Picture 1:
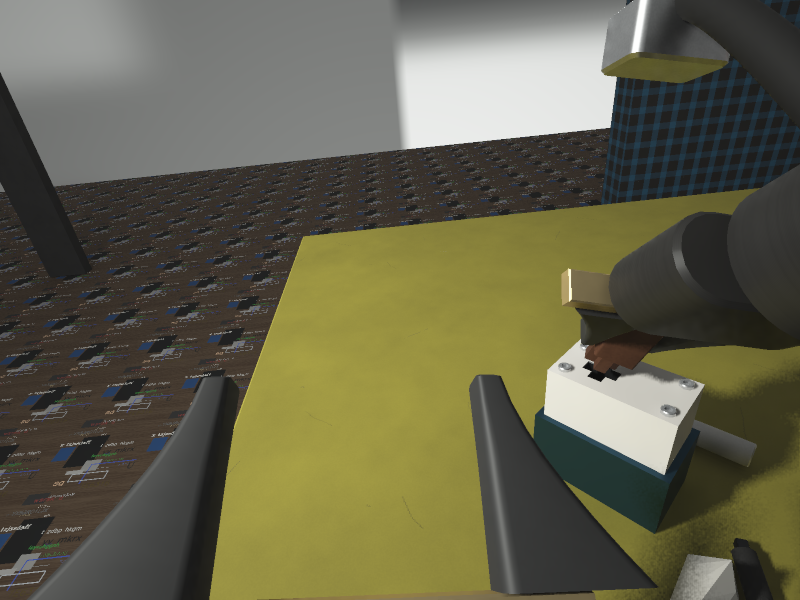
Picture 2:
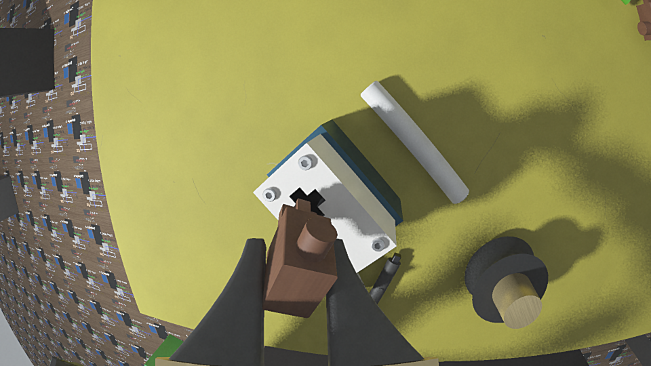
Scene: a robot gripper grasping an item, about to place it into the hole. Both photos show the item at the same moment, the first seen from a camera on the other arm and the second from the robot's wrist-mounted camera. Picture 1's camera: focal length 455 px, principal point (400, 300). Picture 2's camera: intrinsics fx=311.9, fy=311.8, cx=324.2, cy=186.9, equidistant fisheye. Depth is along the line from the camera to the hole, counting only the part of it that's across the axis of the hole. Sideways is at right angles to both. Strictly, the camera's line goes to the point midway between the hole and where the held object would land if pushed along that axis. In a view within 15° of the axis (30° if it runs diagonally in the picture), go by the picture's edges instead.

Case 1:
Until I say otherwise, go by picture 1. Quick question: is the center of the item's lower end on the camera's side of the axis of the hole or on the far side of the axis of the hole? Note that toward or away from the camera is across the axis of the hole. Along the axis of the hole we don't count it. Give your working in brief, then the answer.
Picture 1: tip at (599, 360), hole at (601, 370)
Picture 2: tip at (297, 212), hole at (306, 205)
Let g be the gap along the axis, d the offset away from picture 1's camera, and s the offset to the right in picture 1
s ≈ -1.5 mm
In picture 1 it looks 4.5 mm out along the axis: 0.8 g + 0.6 d = 4.5
In picture 2 it looks 4.3 mm out along the axis: 0.42 g - 0.91 d - 0.08 s = 4.3
Solving: g = 6.7 mm, d = -1.5 mm
So: Camera's side
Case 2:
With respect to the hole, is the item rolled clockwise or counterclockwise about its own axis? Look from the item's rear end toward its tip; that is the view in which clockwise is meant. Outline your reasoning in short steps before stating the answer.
Across its tip, its midline runs from (585, 354) to (614, 365)
Matched to the hole, that would run from (587, 350) to (612, 370)
So it's rolled about 24° counterclockwise
So: Counterclockwise
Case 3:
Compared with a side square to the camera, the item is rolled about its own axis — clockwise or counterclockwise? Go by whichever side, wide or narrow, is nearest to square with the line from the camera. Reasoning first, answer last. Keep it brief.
Across its tip, its midline runs from (585, 354) to (614, 365)
Square to the camera, that would run from (586, 350) to (612, 369)
So it's rolled about 22° counterclockwise
So: Counterclockwise
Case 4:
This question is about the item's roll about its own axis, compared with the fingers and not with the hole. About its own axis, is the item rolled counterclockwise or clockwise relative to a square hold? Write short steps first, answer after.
Across its tip, its midline runs from (585, 354) to (614, 365)
Square in the fingers, that would run from (585, 358) to (613, 361)
So it's rolled about 20° clockwise
So: Clockwise
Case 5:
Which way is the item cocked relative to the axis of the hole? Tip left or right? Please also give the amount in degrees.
20° left
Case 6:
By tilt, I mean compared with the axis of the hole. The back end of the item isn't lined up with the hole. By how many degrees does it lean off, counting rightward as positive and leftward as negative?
+20°
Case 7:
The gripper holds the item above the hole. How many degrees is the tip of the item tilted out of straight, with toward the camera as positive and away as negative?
-10°
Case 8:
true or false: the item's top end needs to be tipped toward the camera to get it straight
false
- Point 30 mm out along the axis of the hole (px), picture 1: (610, 315)
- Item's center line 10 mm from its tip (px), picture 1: (610, 346)
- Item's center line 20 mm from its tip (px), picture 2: (297, 250)
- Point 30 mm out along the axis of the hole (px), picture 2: (285, 237)
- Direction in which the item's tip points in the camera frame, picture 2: [-0.06, -0.58, 0.81]
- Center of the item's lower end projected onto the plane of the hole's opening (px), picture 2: (302, 206)
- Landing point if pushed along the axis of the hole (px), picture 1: (597, 371)
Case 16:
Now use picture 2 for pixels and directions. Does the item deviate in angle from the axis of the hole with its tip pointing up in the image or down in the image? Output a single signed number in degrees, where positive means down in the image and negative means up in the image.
-18
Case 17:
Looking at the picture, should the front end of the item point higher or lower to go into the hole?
lower
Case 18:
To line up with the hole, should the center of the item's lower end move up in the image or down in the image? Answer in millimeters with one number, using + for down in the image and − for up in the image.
-0.6
